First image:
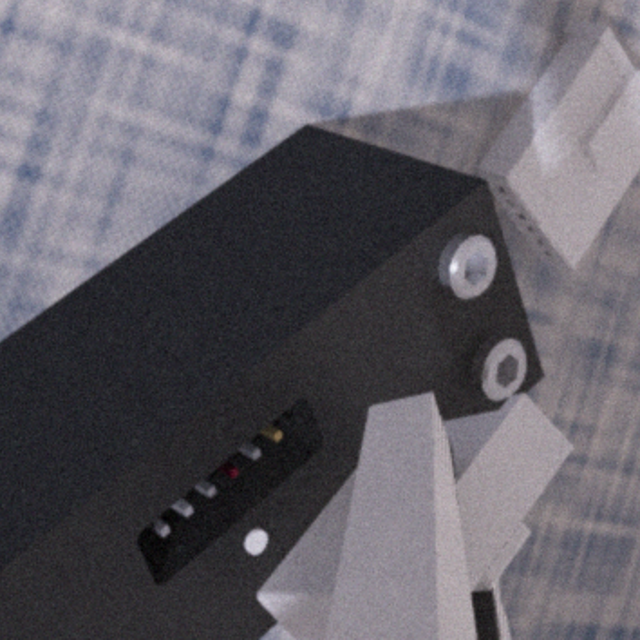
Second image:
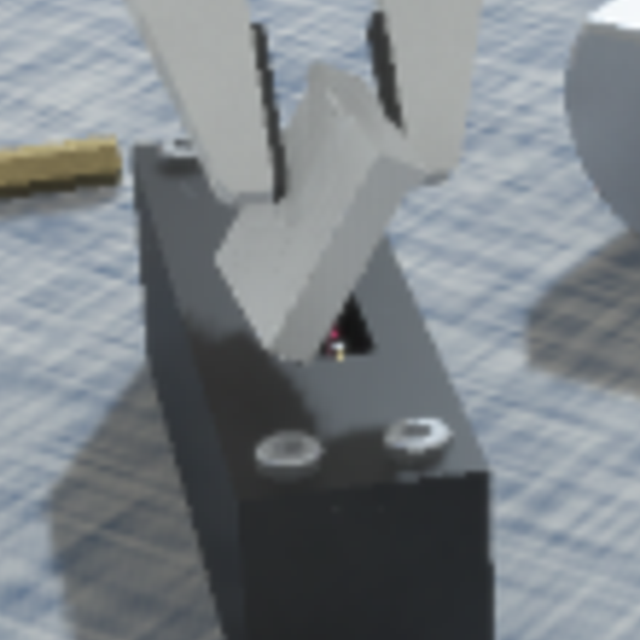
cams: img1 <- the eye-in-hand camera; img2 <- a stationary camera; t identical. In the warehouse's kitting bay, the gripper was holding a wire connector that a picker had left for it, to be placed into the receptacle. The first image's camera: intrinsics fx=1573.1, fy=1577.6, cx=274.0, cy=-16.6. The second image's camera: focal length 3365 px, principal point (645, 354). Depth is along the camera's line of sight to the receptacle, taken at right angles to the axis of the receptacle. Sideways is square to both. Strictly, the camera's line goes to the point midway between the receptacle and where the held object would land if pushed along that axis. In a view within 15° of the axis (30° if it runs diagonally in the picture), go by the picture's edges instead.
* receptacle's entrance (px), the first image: (234, 489)
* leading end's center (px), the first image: (341, 532)
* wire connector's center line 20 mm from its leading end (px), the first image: (459, 521)
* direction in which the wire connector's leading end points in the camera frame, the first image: [-0.39, 0.34, 0.86]
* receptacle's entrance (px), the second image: (332, 313)
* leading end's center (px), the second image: (260, 312)
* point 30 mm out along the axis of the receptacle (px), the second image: (317, 25)
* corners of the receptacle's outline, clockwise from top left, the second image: (288, 276), (344, 269), (378, 352), (319, 359)
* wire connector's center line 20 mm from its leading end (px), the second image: (358, 135)
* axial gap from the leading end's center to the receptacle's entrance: 3.8 mm
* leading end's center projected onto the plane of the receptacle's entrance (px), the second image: (262, 348)
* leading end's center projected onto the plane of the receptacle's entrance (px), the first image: (312, 514)
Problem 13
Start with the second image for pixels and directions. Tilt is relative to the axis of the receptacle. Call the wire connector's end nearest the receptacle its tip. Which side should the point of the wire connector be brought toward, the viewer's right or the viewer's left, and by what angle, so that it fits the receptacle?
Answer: The viewer's right, 30°
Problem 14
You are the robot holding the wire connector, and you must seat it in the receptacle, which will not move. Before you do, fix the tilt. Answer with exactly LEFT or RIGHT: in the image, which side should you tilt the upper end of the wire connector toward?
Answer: LEFT
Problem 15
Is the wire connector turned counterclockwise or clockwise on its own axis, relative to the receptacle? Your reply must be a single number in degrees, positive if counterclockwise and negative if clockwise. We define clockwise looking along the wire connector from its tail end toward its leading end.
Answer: 9
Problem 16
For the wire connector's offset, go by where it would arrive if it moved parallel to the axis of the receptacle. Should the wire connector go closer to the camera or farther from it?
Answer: Farther
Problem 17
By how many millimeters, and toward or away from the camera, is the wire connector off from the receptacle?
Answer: 6.8 mm toward the camera.
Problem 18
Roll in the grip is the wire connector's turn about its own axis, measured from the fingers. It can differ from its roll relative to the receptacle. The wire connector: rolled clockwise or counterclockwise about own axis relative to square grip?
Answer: counterclockwise
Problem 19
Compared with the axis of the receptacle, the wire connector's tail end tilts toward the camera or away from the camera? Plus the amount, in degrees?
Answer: away, 4°
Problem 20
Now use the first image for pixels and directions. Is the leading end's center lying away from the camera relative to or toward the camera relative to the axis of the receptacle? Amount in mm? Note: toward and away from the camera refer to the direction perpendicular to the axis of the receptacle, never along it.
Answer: away, 9.6 mm
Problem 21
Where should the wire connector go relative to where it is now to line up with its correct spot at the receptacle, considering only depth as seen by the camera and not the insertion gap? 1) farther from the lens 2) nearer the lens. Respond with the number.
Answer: 2
